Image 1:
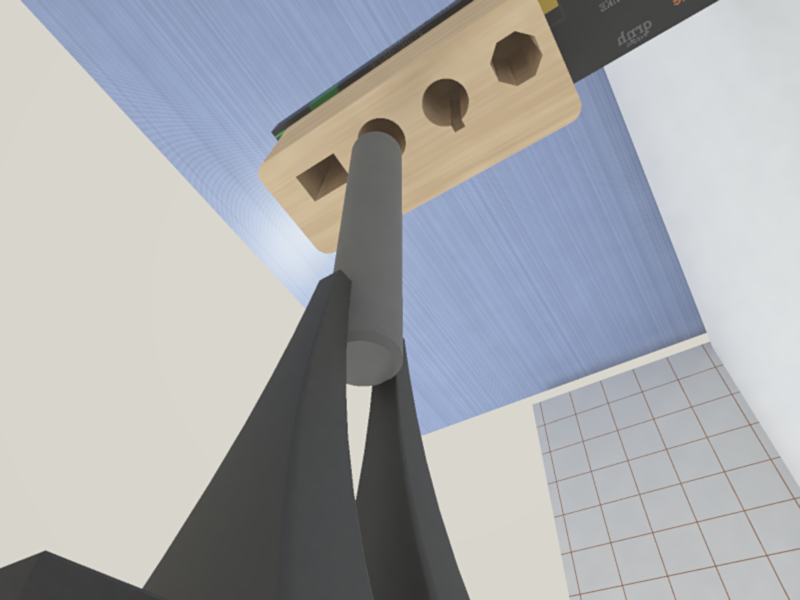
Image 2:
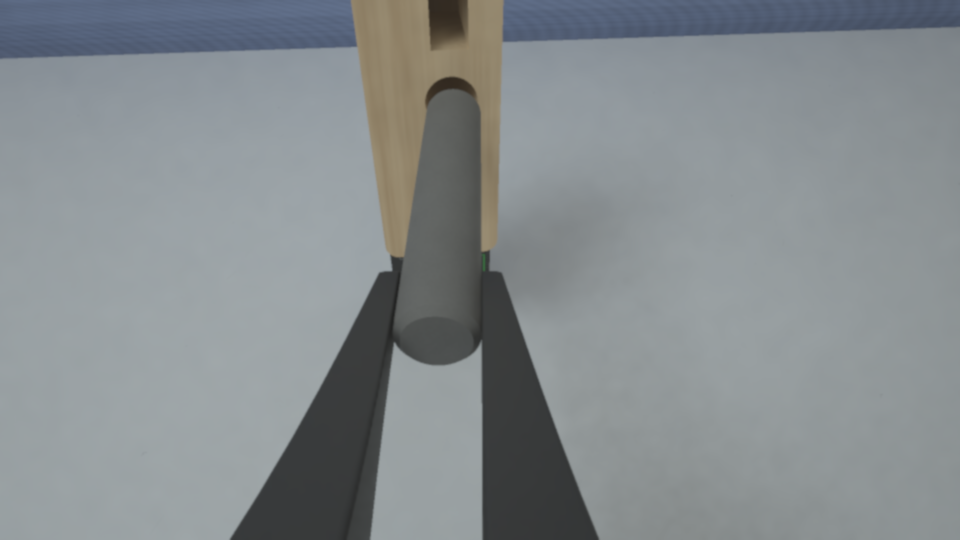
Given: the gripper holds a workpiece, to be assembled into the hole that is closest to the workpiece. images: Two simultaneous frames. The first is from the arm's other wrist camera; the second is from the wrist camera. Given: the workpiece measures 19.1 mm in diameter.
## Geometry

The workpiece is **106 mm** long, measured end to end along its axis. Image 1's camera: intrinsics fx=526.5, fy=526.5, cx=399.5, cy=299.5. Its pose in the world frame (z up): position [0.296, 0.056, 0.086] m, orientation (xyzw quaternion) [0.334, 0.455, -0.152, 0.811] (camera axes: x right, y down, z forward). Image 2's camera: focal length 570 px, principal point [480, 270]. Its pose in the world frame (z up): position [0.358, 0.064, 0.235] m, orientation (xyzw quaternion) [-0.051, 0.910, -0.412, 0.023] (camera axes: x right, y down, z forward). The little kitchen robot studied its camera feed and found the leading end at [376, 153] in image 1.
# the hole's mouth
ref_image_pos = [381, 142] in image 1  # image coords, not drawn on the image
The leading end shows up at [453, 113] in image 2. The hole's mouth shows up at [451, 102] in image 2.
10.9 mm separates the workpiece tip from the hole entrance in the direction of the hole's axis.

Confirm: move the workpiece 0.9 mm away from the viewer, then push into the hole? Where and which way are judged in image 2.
Not yet. Swing the workpiece's tail end 6° to the right, pivoting on its leading end. Then make that move, and push it straight in.
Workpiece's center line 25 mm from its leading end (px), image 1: [374, 186]
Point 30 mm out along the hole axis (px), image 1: [373, 172]
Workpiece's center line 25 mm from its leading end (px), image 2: [451, 148]
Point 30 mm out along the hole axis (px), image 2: [458, 142]
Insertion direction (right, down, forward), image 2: [-0.11, -0.66, 0.75]
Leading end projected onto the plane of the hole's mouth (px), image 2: [451, 99]
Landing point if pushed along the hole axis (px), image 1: [379, 143]
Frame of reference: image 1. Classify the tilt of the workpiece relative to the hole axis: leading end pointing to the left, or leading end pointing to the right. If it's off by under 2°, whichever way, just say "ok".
Left
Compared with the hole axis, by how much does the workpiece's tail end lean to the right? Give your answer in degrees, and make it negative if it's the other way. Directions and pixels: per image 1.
+5
